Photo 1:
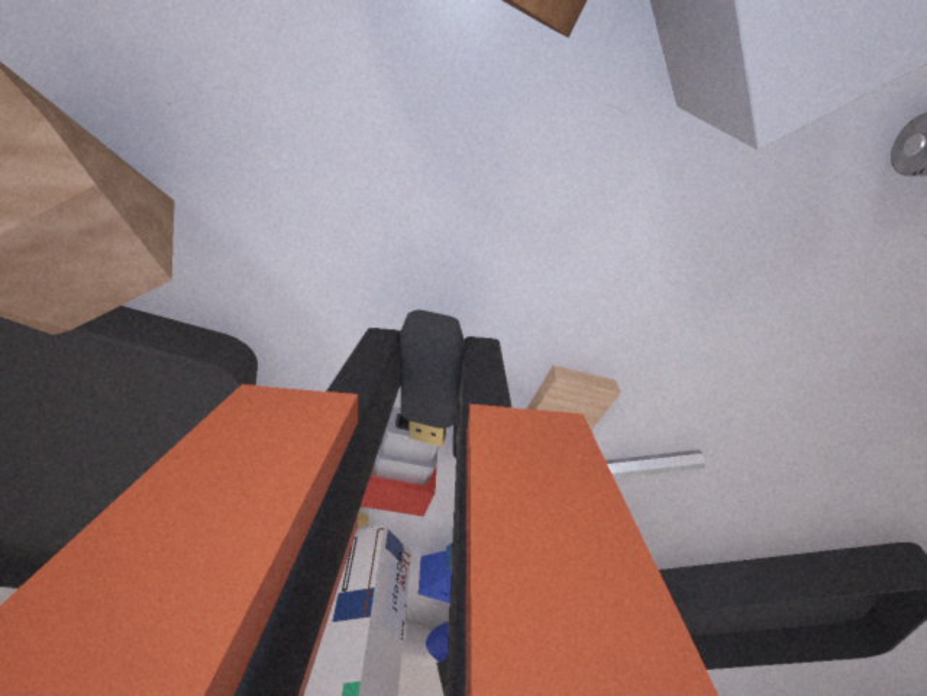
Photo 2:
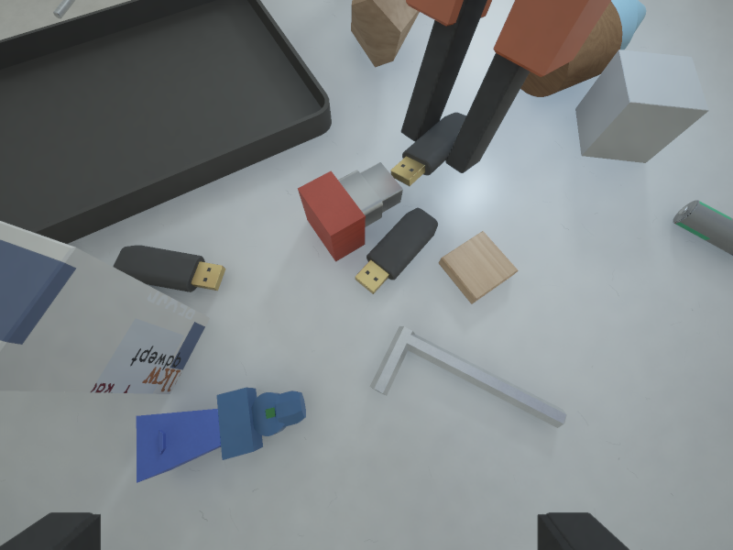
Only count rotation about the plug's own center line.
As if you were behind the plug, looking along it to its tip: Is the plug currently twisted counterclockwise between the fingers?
no
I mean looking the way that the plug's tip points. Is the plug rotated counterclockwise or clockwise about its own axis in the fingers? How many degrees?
clockwise, 12 deg
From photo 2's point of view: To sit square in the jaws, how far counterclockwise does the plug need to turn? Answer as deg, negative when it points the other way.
-12
